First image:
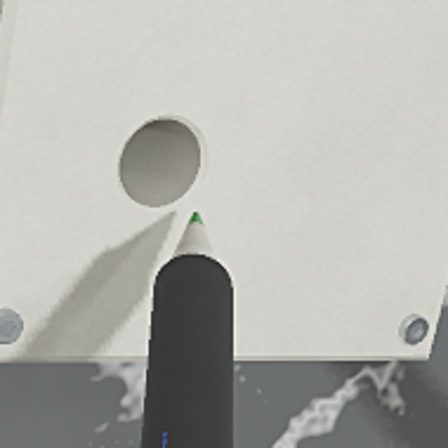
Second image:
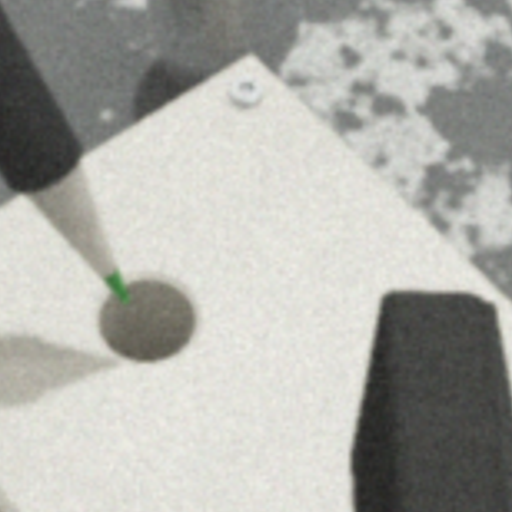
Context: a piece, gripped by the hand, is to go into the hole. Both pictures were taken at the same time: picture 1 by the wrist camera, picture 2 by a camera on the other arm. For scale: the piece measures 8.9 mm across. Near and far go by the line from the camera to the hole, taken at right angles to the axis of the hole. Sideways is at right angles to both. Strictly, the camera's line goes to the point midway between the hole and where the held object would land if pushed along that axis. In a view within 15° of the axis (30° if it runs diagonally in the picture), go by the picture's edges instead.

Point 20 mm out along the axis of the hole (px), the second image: (145, 220)
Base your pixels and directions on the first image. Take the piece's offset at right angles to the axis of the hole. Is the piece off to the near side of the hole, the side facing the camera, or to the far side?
far
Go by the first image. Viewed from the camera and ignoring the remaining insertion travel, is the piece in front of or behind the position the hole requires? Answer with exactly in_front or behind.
behind
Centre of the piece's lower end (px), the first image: (196, 214)
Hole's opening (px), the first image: (163, 165)
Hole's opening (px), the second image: (146, 317)
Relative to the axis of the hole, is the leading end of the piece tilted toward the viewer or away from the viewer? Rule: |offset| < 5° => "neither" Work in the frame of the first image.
Away
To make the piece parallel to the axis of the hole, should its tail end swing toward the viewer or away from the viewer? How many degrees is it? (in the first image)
22° away
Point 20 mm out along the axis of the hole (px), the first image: (241, 217)
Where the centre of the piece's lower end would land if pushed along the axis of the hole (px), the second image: (127, 339)
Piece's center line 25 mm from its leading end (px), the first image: (192, 307)
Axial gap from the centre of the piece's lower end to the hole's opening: 8.4 mm
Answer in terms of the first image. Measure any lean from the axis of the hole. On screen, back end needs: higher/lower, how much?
Higher, 20°
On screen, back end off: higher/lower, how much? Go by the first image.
Lower, 20°
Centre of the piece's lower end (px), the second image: (126, 301)
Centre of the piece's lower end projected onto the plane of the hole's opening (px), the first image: (164, 193)
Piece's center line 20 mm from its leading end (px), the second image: (47, 169)
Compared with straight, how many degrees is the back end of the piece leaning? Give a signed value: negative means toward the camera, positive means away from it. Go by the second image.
+18°
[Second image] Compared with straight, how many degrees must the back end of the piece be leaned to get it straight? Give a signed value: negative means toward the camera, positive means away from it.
-18°
